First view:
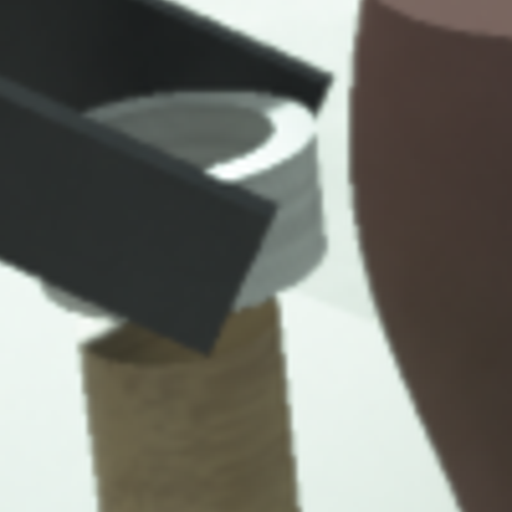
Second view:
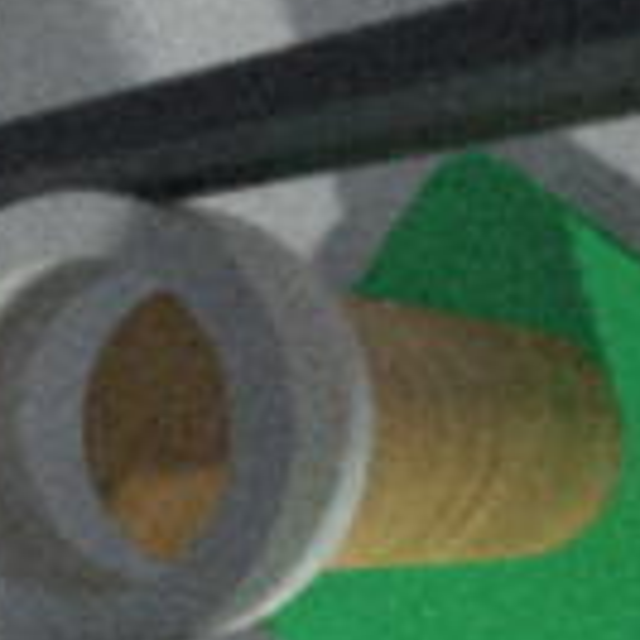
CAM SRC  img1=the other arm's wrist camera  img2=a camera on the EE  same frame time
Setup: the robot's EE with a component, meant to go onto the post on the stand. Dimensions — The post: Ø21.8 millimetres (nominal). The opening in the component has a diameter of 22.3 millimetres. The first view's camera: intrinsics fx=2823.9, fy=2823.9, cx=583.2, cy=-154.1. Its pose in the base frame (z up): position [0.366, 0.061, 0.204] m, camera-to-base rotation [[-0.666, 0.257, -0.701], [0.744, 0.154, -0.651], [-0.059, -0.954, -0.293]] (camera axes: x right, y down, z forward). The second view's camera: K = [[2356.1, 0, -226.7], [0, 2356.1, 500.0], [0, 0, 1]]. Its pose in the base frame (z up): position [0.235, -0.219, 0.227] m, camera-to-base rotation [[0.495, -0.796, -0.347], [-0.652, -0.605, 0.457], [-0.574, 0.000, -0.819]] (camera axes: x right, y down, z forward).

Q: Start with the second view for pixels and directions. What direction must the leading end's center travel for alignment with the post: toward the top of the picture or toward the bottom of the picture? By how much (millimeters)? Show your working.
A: Leading end at [163, 423], post at [216, 424]
Gap along the axis ≈ 6.2 mm
Pushed straight on, it lands at [200, 425]
Its miss has a component of 2.1 px toward the bottom of the picture
Scale that way ≈ 13.92 px/mm
Offset = 2.1 / 13.92 = 0.2 mm
Answer: 0.2 mm up
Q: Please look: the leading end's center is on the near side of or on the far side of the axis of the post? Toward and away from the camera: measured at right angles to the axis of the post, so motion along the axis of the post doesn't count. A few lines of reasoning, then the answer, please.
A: The second view: leading end at [163, 423], post at [216, 424]
The first view: leading end at [184, 264], post at [178, 317]
Let g be the gap along the axis, d the offset away from the second view's camera, and s the offset downward in the second view
s ≈ 0.1 mm
In the second view it looks 3.7 mm out along the axis: 0.41 g + 0.91 d = 3.7
In the first view it looks 5.4 mm out along the axis: 0.9 g - 0.15 d + 0.41 s = 5.4
Solving: g = 6.2 mm, d = 1.3 mm
Answer: far side
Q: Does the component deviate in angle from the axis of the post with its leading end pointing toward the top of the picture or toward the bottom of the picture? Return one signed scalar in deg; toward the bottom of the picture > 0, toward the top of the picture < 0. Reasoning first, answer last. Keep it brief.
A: Leading end at [163, 423]
10 mm back along its center line: [99, 426]
If it were straight, that would be at [97, 419]
The difference has a component of 7.1 px toward the bottom of the picture
At about 15.07 px/mm, that's 7.1 / 15.07 = 0.5 mm
Its rear end leans asin(0.5 / 10) = 3° that way, so its leading end points toward the top of the picture
Answer: -3
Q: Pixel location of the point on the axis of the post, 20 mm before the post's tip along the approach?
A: [87, 416]
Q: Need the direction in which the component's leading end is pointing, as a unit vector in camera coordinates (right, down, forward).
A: [0.56, -0.05, 0.83]
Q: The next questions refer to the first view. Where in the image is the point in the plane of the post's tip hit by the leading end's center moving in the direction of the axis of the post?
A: [189, 317]
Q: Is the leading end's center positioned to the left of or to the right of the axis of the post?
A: right
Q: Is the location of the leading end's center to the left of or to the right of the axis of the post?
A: right
